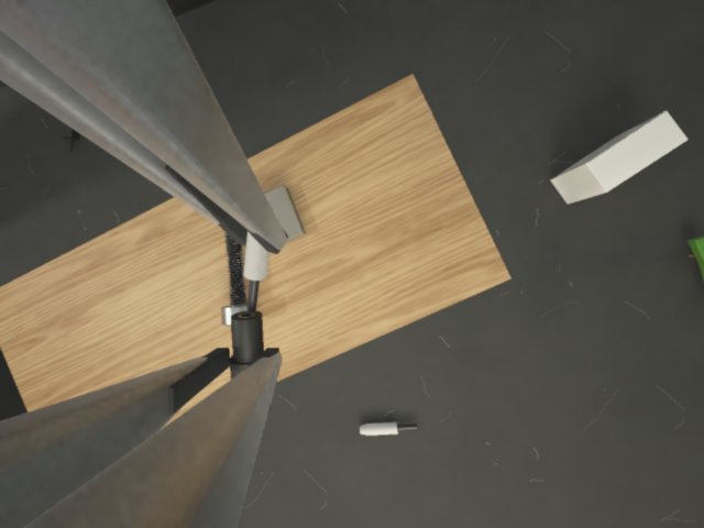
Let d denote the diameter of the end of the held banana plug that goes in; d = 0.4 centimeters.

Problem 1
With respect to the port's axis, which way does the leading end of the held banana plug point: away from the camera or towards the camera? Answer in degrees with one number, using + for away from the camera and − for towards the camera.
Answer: 18
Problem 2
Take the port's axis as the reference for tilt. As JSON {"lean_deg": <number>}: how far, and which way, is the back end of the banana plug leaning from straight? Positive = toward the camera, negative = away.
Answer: {"lean_deg": 18}
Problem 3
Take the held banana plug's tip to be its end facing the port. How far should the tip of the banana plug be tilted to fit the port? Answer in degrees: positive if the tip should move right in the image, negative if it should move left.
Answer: +7°
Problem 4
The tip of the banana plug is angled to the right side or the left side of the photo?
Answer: It is angled to the left side.
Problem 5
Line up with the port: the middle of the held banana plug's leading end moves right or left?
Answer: Left
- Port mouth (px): [246, 315]
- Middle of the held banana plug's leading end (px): [251, 310]
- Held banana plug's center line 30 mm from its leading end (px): [258, 249]
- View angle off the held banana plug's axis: 55°
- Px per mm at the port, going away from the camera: 0.7
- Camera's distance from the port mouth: 14.0 cm
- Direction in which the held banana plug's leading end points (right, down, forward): [-0.22, 0.89, 0.39]
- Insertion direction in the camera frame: [0.00, 0.99, 0.16]
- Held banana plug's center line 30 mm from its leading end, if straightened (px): [247, 243]
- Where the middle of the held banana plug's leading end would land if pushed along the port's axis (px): [251, 313]
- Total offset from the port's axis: 2.9 mm
